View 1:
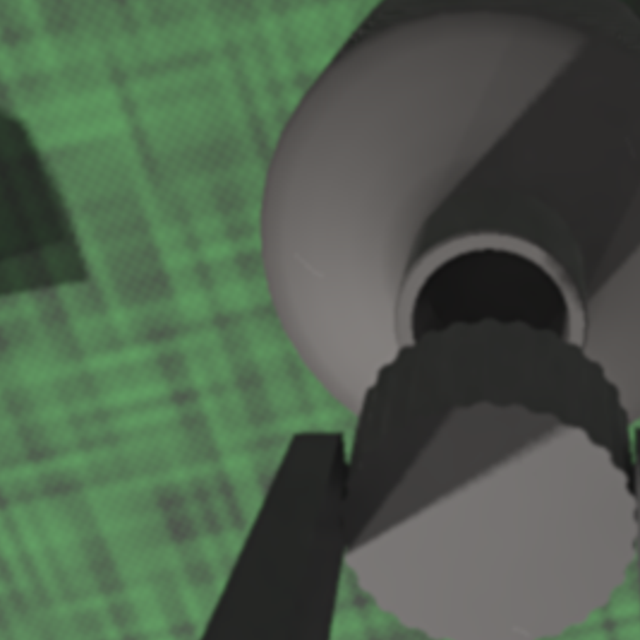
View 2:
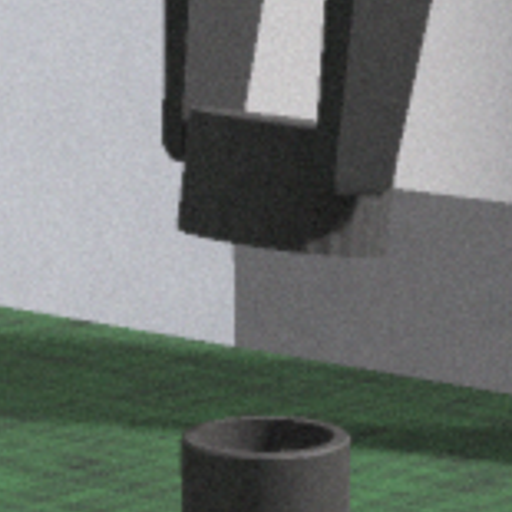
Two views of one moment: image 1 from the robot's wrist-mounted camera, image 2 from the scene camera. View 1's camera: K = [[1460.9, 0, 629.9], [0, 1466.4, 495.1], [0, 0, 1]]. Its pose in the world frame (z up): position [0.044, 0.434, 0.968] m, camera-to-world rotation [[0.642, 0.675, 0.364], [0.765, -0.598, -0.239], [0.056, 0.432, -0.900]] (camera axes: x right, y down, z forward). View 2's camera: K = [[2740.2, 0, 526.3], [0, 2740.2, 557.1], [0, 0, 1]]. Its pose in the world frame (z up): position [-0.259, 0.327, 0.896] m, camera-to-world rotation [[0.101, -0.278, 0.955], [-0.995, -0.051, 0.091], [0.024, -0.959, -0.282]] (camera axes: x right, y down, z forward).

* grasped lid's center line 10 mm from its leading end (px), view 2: (290, 163)
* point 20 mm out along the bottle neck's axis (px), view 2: (265, 282)
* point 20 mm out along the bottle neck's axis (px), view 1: (485, 391)
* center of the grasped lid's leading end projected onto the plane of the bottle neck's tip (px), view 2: (281, 429)

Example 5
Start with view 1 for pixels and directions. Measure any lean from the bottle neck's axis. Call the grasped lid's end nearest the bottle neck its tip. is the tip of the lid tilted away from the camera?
no

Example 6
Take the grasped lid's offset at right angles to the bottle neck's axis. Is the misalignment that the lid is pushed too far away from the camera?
Yes

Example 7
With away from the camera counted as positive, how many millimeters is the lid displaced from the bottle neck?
3.3 mm
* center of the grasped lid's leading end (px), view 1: (494, 441)
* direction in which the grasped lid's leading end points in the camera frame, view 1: [-0.05, -0.56, 0.83]
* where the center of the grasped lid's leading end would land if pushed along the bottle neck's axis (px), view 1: (500, 354)

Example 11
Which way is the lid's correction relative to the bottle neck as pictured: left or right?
Left

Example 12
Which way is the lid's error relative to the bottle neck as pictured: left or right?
Right
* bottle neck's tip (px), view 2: (265, 435)
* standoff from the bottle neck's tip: 0.0248 m
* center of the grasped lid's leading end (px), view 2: (281, 241)
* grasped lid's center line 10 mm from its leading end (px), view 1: (491, 498)
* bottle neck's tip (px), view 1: (491, 325)

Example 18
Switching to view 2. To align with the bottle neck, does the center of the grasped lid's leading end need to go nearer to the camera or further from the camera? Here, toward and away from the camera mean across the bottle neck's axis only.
nearer

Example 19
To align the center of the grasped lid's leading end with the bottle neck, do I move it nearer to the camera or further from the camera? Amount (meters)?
0.0029 m nearer
